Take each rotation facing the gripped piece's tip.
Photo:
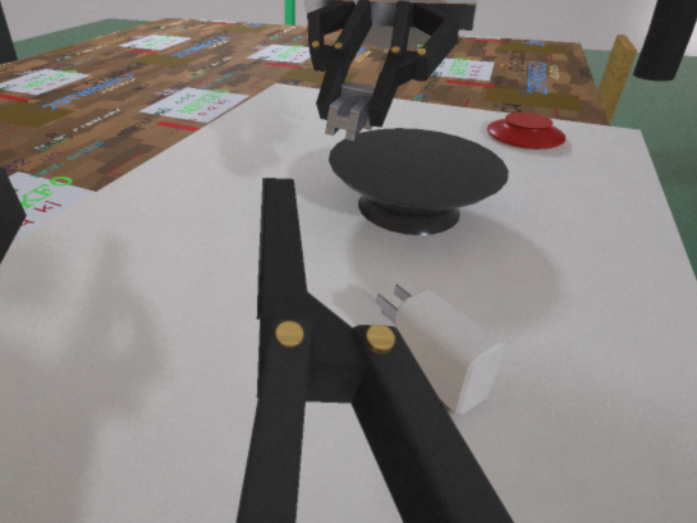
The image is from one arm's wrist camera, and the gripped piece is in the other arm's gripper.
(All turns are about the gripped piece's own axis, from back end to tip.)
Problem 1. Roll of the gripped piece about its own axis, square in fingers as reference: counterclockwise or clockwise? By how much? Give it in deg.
Clockwise, 6°
